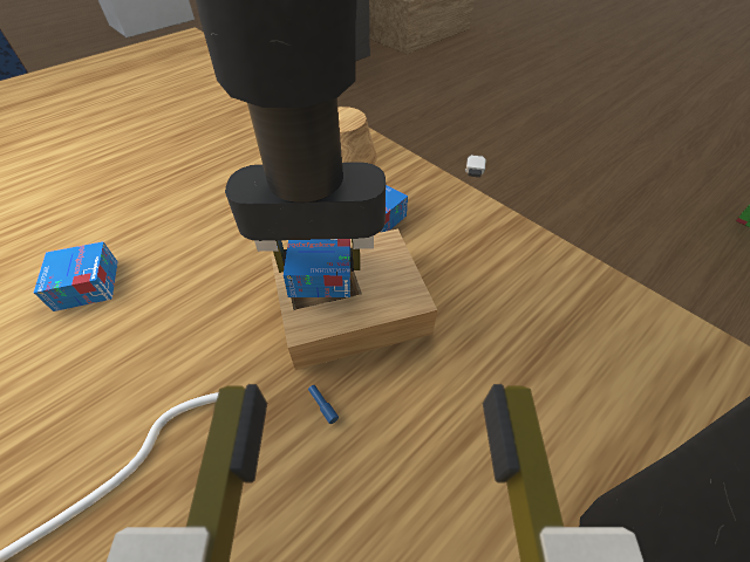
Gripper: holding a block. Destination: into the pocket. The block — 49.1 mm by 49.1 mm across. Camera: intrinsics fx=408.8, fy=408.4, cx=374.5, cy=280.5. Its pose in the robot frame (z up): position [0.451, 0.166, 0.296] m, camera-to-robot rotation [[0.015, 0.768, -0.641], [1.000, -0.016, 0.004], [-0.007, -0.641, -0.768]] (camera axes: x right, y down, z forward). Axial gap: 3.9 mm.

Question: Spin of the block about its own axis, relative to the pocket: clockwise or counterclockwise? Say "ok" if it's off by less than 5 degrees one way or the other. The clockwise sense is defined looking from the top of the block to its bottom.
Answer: Clockwise
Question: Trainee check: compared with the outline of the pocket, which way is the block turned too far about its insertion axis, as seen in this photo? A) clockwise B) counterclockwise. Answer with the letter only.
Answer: A
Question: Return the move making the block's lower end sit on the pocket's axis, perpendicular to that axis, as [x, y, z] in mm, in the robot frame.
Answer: [-0.1, -0.1, 0.0]
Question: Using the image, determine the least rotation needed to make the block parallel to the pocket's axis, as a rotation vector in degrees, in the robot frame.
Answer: [2, -1, 0]
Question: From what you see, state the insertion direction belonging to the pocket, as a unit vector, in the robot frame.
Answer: [0.00, 0.00, -1.00]
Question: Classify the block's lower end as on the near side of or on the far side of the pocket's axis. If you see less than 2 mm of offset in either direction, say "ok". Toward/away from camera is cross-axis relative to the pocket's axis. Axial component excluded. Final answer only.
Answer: ok
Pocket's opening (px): [321, 276]
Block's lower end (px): [320, 273]
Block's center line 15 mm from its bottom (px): [319, 261]
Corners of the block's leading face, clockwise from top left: [294, 252], [350, 252], [350, 297], [288, 297]
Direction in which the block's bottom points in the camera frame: [-0.03, 0.63, 0.78]
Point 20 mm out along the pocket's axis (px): [318, 260]
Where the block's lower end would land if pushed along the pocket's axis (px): [321, 277]
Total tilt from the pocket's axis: 2 degrees
